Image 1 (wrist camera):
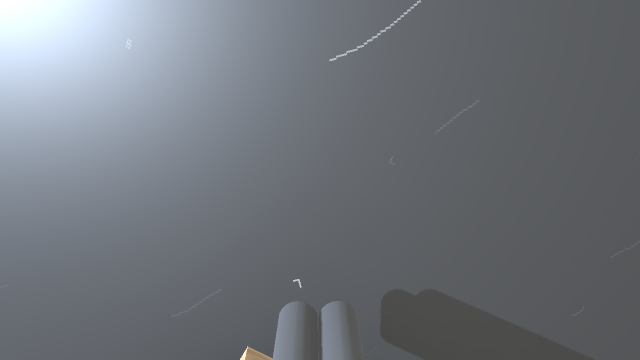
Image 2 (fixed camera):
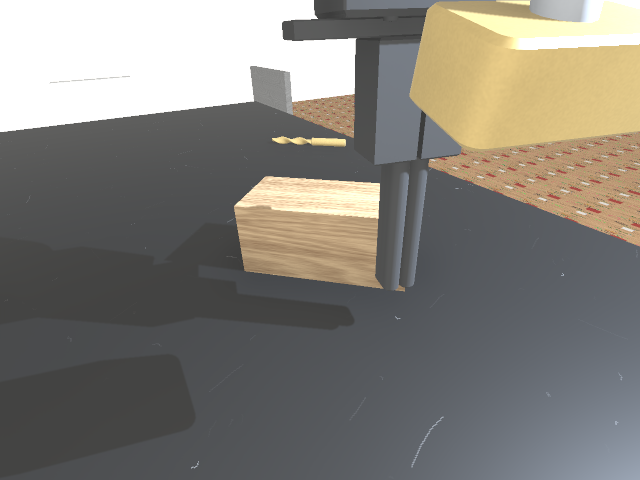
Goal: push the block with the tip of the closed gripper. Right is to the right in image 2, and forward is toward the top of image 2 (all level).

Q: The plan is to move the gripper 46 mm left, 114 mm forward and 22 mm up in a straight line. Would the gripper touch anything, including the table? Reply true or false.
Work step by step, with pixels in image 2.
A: Path of the gripper's tip: [394, 281] to [311, 173]
Height above the table: 30 mm to 52 mm
After 28 mm, a finger hits the block at [376, 217].
Answer: true
